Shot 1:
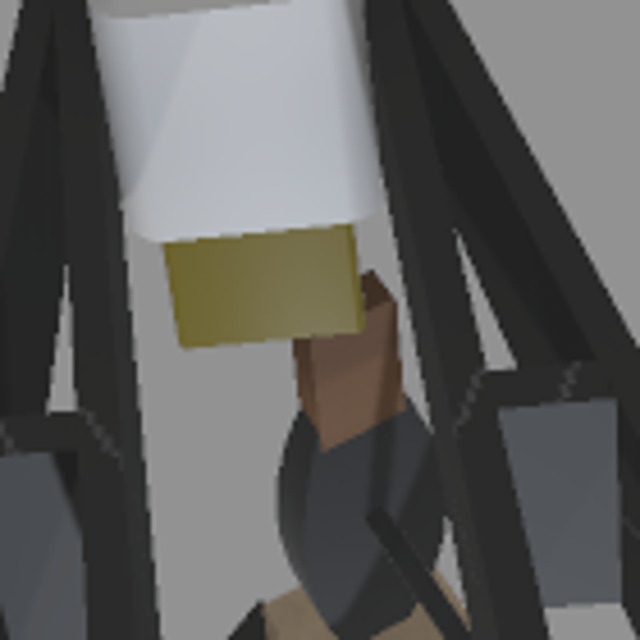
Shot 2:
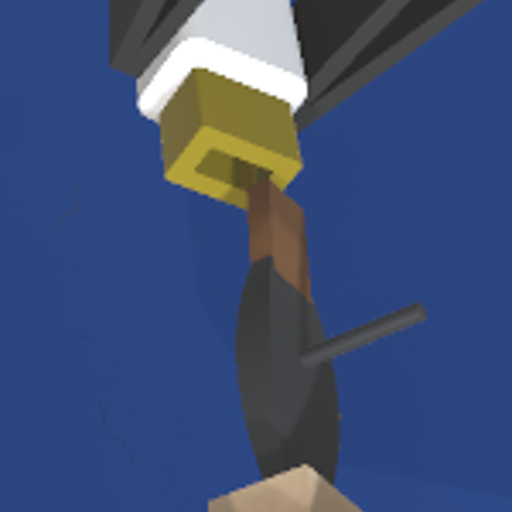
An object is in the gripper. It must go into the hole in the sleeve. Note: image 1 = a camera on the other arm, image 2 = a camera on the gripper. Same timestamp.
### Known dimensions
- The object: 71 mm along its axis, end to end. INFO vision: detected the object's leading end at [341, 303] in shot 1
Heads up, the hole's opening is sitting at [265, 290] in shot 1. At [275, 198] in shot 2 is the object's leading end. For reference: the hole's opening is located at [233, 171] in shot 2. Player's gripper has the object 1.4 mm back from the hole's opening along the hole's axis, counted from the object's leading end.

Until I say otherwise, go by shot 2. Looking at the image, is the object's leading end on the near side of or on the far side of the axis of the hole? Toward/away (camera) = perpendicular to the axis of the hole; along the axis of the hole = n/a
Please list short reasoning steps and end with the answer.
Shot 2: tip at [275, 198], hole at [233, 171]
Shot 1: tip at [341, 303], hole at [265, 290]
Let g be the gap along the axis, d the offset away from shot 2's camera, and s the offset to the right in shot 2
s ≈ 2.9 mm
In shot 2 it looks 2.6 mm out along the axis: 0.68 g + 0.73 d - 0.01 s = 2.6
In shot 1 it looks 1.0 mm out along the axis: 0.67 g - 0.58 d + 0.46 s = 1.0
Solving: g = 1.4 mm, d = 2.3 mm
So: far side
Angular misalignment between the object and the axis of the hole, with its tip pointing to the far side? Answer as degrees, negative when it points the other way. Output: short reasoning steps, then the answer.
If it were straight, the object would be seen about 44° from end-on
It's seen about 48° from end-on
Its rear end leans 48 - 44 = 4° to the far side, so its tip points to the near side
So: -4
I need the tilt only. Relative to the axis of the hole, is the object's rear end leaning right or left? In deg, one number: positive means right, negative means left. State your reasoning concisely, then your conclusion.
Tip at [275, 198]
20 mm back along its center line: [290, 411]
If it were straight, that would be at [308, 396]
The difference has a component of 20.4 px left
At about 14.43 px/mm, that's 20.4 / 14.43 = 1.4 mm
Its rear end leans asin(1.4 / 20) = 4° that way, so its tip points right
So: -4
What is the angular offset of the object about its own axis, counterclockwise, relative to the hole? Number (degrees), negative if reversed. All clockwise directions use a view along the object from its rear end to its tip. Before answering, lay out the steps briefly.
Across its tip, its midline runs from [264, 204] to [286, 193]
Matched to the hole, that would run from [268, 206] to [282, 191]
So it's rolled about 24° clockwise
So: -24
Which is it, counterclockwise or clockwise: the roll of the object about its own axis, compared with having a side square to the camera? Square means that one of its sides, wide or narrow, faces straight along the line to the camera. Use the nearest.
counterclockwise
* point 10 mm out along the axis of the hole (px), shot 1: [285, 429]
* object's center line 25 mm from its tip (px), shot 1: [370, 587]
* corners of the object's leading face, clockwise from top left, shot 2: [246, 186], [268, 176], [304, 210], [281, 221]
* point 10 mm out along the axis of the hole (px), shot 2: [246, 263]
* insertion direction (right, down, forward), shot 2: [0.00, -0.66, 0.75]
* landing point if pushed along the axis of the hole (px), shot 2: [273, 186]
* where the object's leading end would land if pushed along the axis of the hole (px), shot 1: [339, 283]
